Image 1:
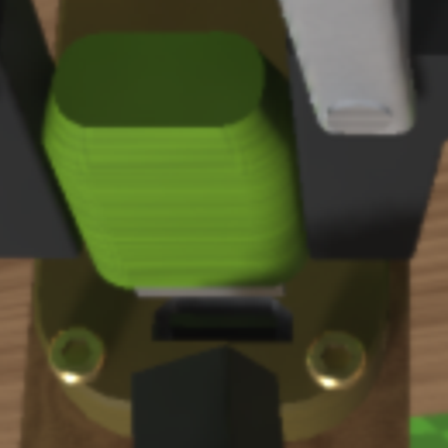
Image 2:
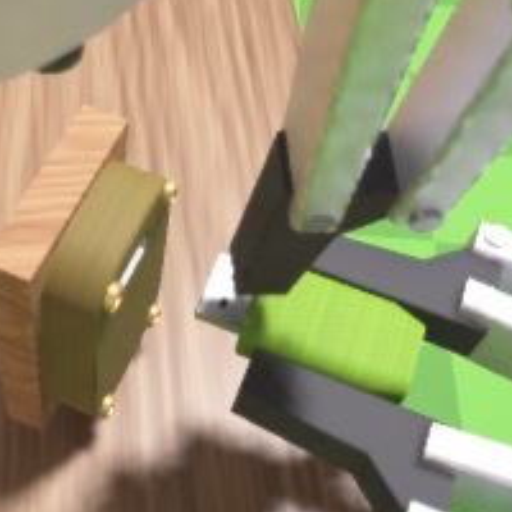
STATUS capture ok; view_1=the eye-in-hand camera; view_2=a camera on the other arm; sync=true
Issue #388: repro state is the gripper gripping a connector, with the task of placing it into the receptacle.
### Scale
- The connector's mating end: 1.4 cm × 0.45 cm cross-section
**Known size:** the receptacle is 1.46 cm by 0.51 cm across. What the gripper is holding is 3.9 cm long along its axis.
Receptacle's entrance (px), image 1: (222, 318)
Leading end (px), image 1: (211, 275)
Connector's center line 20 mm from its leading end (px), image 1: (187, 186)
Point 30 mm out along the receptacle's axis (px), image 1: (200, 207)
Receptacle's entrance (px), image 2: (134, 261)
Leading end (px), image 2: (205, 287)
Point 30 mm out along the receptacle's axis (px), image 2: (281, 319)
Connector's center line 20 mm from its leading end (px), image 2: (307, 326)
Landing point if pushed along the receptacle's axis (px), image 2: (134, 259)
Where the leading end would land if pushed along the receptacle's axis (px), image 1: (222, 325)
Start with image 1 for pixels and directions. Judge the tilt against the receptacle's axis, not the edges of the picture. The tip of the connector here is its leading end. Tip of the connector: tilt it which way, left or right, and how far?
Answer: 1.6° to the left
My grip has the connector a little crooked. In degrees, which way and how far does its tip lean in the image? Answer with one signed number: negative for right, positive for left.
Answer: -1.6°
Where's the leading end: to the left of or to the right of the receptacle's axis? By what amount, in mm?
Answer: 0.2 mm left
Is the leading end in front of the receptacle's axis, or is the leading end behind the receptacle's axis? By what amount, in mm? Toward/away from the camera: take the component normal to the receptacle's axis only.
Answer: 0.7 mm in front
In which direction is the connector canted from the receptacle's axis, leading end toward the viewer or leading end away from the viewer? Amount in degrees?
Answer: 2.1° toward
